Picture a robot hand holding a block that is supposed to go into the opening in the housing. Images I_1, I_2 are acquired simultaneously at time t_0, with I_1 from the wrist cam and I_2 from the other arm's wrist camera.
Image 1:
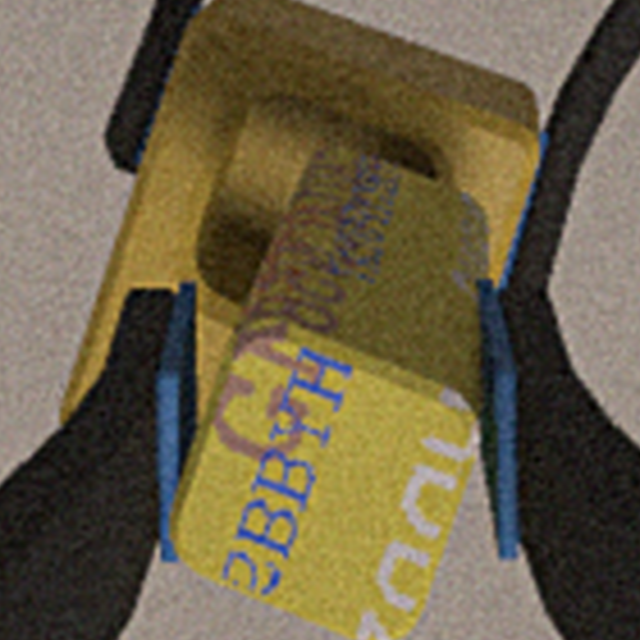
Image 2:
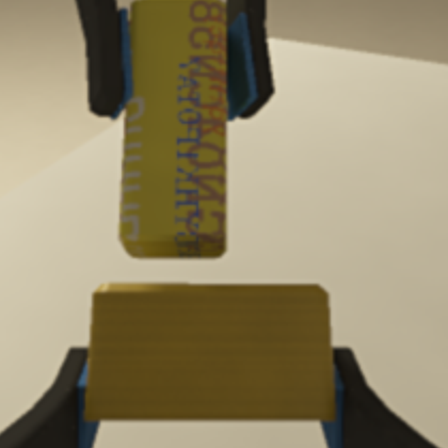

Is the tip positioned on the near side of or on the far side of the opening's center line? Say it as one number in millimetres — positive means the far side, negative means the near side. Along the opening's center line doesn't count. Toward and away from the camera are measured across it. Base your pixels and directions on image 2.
-1.5
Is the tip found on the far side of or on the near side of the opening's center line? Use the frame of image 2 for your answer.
near side
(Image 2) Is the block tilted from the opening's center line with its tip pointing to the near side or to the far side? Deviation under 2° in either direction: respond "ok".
ok
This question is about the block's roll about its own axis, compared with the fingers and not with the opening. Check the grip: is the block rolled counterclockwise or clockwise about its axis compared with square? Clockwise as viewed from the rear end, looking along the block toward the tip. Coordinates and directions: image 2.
clockwise
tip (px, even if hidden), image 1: [375, 260]
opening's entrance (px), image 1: [313, 224]
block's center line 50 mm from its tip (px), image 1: [325, 469]
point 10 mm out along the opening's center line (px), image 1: [302, 253]
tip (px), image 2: [174, 250]
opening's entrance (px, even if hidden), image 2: [212, 296]
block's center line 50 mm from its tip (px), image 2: [179, 28]
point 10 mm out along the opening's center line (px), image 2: [212, 245]
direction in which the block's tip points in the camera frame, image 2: [0.00, 0.91, -0.42]
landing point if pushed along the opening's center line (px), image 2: [173, 294]
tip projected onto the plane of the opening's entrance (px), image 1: [381, 234]
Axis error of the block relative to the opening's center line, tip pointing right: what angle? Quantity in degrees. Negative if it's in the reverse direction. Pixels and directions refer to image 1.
0
